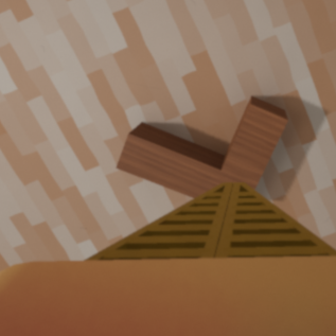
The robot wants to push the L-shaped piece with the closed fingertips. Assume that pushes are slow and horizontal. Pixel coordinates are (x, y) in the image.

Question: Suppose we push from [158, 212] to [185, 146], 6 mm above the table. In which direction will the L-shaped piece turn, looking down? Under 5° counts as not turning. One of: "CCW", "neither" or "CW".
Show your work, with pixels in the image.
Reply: In the image, it goes mostly up.
The center of mass is at [213, 158]. Projected to the push's height, it's at [214, 154].
The push's line passes left of the center of mass.
Pushing up, left of the center of mass, turns it clockwise.
Answer: CW
